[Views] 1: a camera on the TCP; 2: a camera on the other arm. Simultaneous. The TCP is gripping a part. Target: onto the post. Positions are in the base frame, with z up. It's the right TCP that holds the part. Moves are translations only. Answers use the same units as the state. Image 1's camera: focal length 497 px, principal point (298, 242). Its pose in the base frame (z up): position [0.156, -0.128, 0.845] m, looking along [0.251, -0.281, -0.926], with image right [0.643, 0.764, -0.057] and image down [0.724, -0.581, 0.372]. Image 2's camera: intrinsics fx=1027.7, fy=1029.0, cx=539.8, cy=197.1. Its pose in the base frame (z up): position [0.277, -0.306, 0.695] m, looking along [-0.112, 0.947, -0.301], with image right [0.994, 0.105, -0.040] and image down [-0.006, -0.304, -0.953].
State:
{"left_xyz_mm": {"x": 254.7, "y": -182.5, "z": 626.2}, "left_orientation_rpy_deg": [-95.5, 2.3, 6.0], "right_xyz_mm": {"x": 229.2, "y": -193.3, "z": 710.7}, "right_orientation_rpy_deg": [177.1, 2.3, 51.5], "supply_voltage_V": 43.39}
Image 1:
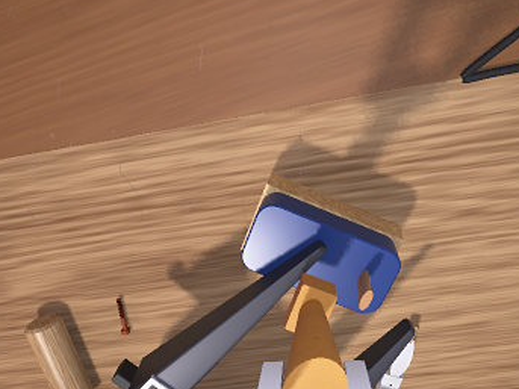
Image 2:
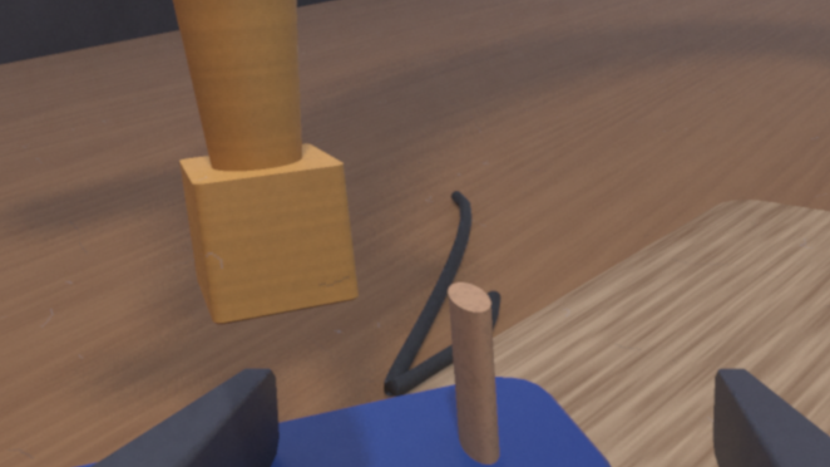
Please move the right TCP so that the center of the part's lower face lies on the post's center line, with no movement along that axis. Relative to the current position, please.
{"x": 19.3, "y": 16.5, "z": 0.0}
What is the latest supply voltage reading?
43.39 V
